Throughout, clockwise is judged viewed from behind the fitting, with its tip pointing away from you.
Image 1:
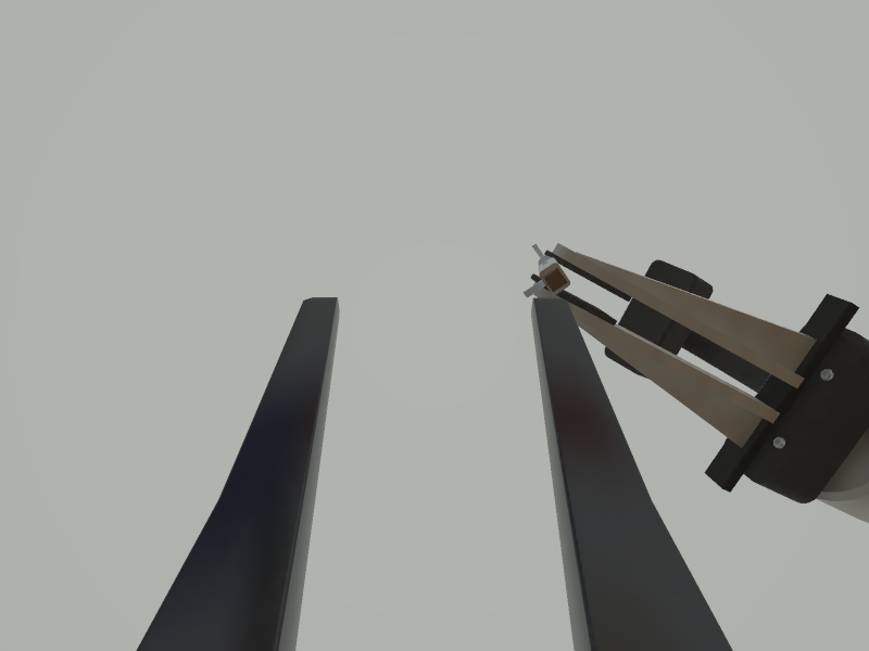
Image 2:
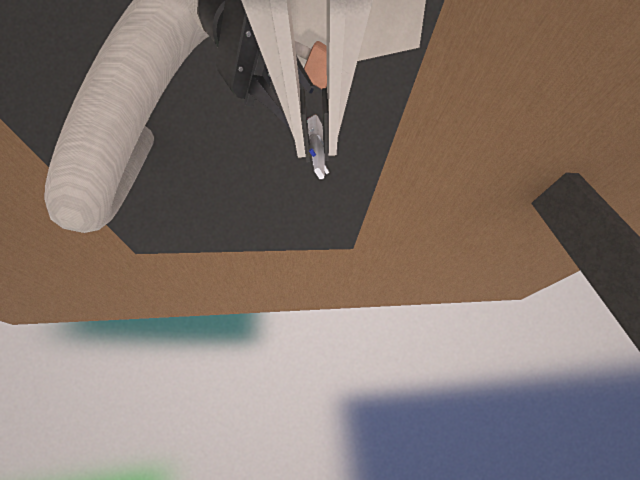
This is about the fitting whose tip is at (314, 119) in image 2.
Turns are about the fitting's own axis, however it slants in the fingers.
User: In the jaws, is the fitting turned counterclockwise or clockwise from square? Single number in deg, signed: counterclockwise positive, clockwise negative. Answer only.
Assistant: 26

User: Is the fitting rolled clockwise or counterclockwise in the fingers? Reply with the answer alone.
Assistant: counterclockwise
